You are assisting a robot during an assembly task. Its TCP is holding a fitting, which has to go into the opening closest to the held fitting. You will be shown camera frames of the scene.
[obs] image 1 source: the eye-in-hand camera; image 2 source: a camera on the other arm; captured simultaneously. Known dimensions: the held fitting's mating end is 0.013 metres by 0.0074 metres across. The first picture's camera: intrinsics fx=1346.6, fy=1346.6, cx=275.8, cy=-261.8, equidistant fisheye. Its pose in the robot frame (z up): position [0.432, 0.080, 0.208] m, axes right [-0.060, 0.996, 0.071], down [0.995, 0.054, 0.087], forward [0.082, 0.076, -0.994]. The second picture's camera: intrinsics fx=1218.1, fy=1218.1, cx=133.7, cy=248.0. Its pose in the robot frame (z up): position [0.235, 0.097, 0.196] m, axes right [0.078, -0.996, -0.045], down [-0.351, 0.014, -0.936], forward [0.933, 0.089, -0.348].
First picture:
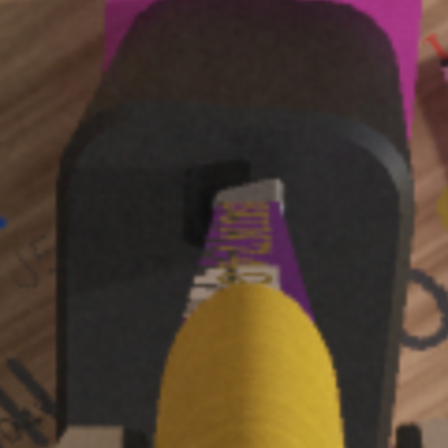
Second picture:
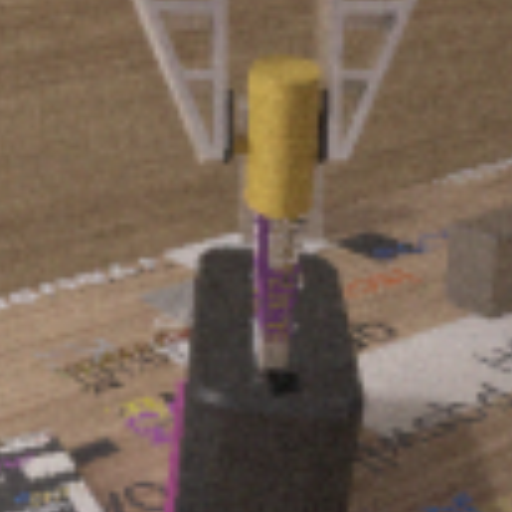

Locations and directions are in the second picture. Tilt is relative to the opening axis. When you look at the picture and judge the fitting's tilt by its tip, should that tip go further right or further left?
The tip should go further left.
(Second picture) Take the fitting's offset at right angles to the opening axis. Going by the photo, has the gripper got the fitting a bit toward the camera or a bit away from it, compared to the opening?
A bit toward the camera, 1.2 mm.
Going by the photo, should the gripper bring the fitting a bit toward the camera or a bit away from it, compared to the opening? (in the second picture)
A bit away from the camera, 1.2 mm.
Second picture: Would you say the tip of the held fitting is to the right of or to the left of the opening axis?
Left
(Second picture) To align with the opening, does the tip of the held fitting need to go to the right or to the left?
Right
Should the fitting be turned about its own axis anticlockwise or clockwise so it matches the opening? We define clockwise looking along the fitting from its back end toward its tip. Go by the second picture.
Clockwise
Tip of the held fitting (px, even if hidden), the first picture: (248, 228)
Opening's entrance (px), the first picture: (215, 208)
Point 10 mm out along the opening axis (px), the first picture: (207, 245)
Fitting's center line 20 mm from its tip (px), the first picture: (248, 313)
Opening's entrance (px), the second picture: (285, 382)
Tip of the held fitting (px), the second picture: (270, 358)
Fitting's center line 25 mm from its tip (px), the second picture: (275, 260)
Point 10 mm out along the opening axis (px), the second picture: (290, 344)
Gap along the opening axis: 6.4 mm
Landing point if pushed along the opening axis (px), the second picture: (267, 382)
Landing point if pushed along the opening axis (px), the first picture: (252, 205)
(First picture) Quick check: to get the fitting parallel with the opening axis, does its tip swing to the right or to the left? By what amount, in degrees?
Right, 4 degrees
